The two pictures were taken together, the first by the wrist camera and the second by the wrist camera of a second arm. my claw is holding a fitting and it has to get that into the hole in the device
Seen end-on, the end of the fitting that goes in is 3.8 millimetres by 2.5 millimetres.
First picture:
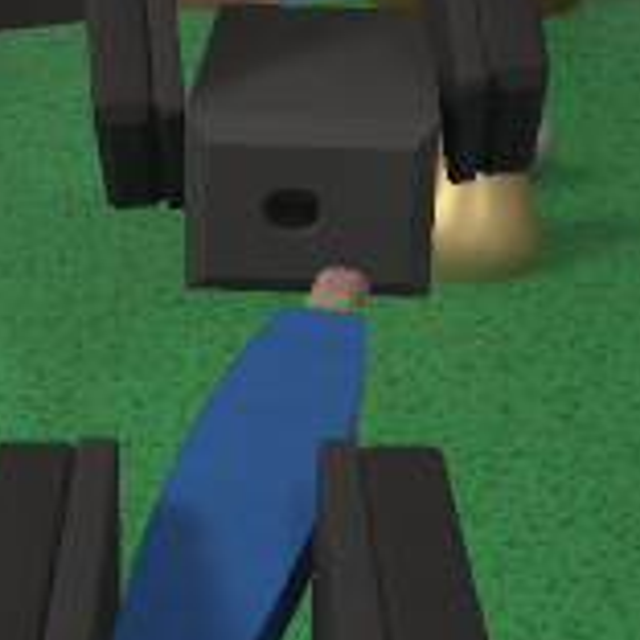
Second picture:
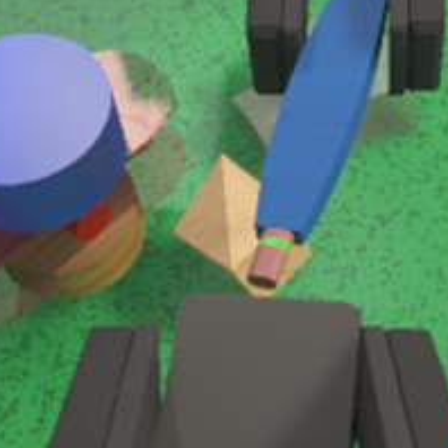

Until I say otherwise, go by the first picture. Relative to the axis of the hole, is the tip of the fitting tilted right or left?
right
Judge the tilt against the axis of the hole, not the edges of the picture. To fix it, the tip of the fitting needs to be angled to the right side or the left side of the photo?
It needs to be angled to the left side.
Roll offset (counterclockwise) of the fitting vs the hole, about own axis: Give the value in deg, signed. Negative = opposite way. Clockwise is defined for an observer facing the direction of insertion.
-3.3
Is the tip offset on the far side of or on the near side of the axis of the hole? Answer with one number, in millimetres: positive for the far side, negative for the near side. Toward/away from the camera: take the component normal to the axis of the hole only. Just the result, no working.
2.8
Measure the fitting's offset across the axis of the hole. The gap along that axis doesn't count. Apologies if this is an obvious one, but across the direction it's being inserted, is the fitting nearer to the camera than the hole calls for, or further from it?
further
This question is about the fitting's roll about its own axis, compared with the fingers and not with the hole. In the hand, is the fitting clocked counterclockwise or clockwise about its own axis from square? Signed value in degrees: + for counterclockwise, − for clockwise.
-2.6
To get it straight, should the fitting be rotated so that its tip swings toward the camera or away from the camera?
Away from the camera
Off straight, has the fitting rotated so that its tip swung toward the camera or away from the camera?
Toward the camera
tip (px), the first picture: (343, 285)
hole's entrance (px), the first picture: (290, 212)
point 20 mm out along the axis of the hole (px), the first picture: (276, 311)
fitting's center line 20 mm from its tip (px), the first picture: (286, 416)
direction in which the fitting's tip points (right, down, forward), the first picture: [0.22, -0.53, 0.82]
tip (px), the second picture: (261, 282)
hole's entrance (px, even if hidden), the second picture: (289, 321)
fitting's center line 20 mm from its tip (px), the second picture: (307, 153)
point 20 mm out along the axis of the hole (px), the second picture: (308, 171)
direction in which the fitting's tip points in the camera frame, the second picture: [-0.28, 0.84, -0.47]
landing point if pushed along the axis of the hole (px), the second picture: (254, 332)
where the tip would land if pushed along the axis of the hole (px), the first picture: (345, 253)
